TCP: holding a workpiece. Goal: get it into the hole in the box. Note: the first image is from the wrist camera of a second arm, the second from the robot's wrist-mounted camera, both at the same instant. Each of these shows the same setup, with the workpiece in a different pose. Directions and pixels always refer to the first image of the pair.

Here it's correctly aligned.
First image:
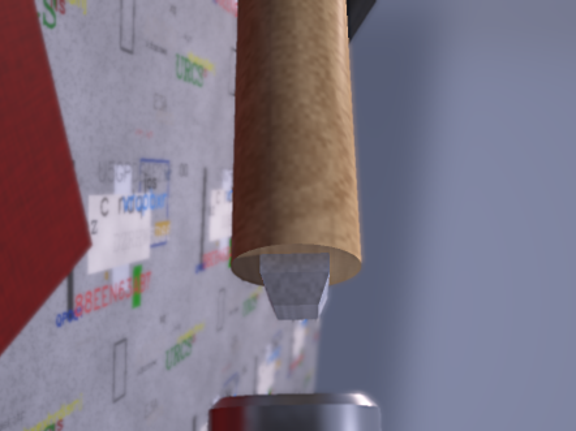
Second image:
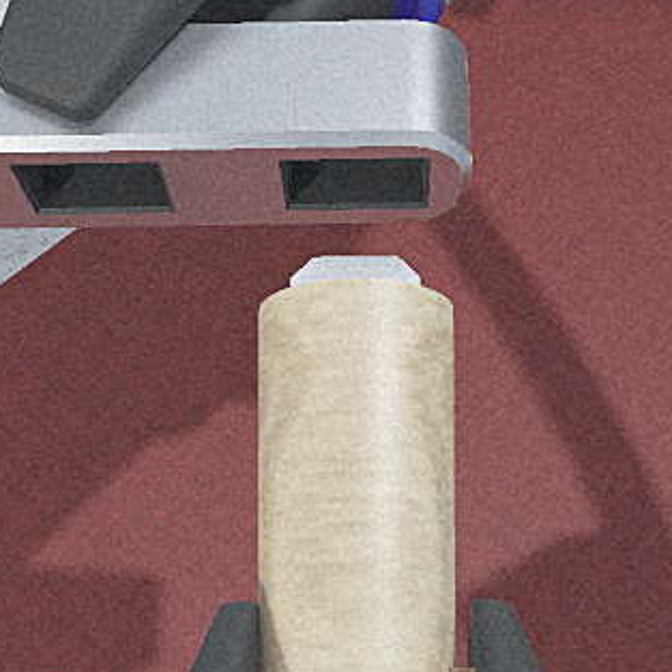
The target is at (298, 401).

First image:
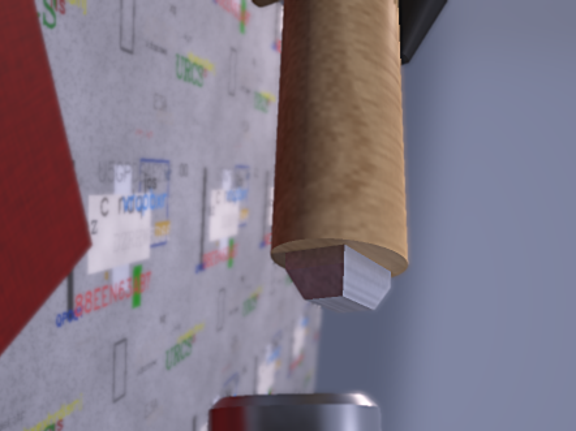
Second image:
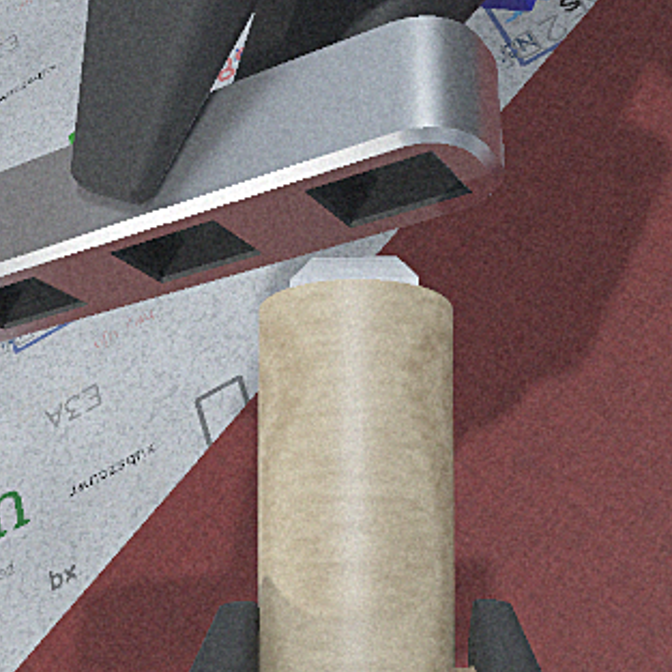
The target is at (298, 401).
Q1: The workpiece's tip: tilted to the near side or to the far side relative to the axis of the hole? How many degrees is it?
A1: 0°
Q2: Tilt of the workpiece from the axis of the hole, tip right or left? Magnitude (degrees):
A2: Left, 2°
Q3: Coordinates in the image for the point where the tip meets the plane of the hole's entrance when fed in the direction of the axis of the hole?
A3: (343, 401)

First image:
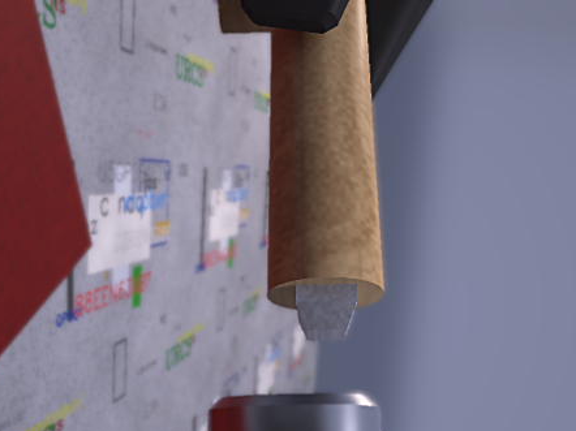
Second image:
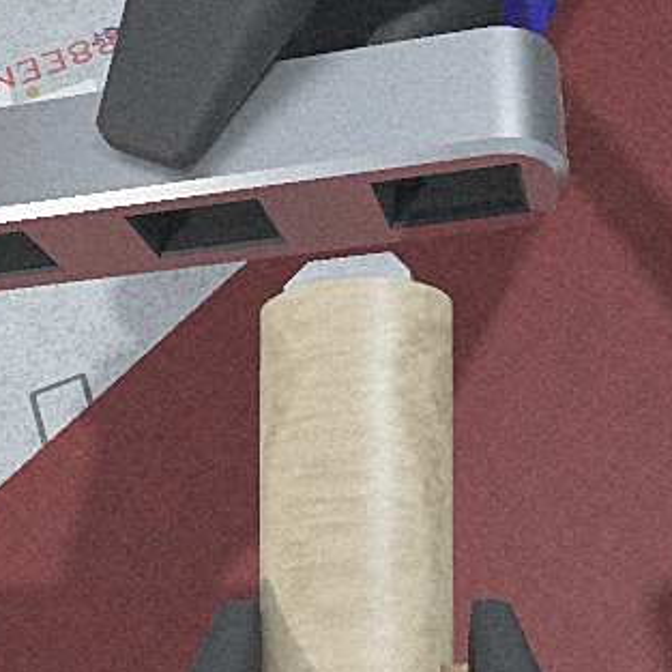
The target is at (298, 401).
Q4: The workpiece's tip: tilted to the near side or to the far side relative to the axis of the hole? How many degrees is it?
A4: 0°
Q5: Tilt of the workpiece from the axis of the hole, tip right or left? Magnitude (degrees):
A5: 0°
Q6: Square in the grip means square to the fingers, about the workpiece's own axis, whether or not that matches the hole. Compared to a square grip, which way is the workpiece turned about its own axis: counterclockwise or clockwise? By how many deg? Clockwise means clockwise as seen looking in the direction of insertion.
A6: Counterclockwise, 13°
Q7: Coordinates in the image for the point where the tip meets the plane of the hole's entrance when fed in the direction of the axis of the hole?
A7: (328, 406)

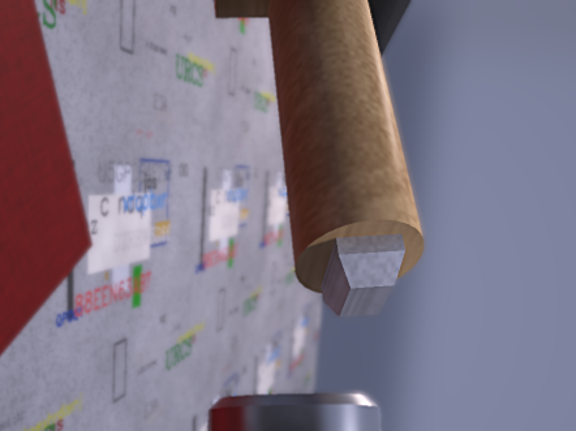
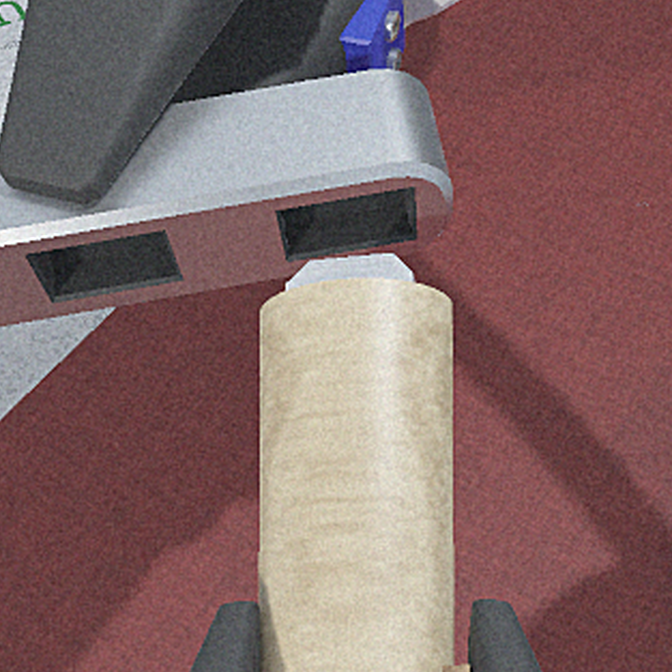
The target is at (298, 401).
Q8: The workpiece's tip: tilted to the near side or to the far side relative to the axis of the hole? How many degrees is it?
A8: Near side, 9°
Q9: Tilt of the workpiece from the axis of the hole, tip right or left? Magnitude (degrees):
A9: Right, 6°
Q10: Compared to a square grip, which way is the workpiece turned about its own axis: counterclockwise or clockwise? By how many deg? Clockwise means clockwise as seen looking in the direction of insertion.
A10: Counterclockwise, 9°
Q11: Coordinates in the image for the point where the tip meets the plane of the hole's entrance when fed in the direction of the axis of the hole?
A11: (369, 400)
